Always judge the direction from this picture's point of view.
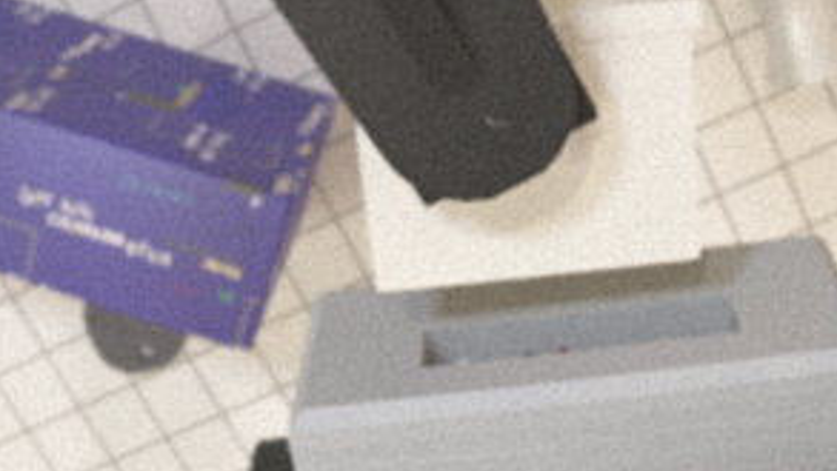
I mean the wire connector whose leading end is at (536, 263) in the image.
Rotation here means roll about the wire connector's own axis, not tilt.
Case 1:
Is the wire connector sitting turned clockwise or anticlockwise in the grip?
Clockwise
